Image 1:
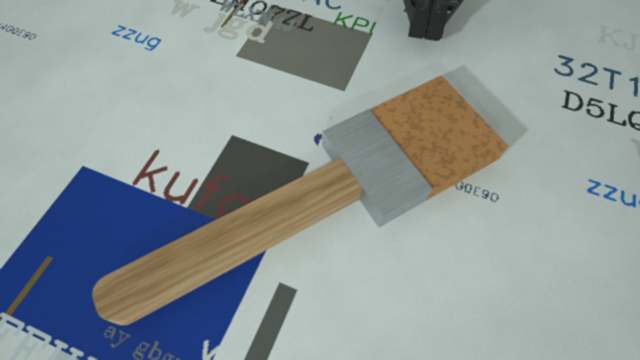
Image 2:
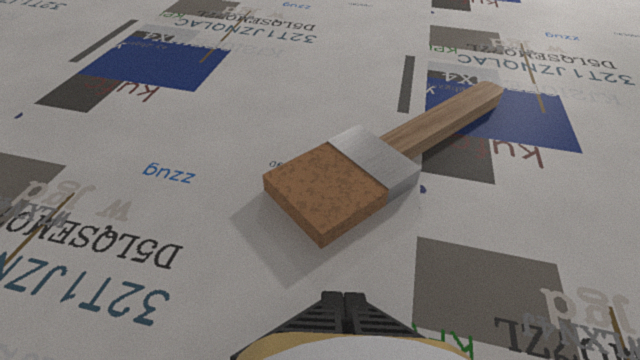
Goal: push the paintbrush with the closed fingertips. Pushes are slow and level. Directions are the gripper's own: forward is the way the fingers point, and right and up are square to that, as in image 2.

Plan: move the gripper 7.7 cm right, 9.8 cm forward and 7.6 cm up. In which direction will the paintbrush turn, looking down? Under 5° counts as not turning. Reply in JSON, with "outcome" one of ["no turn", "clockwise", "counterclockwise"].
{"outcome": "no turn"}

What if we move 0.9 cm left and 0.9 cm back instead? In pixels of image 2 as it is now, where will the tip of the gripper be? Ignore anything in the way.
(320, 313)

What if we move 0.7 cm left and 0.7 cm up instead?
(326, 285)
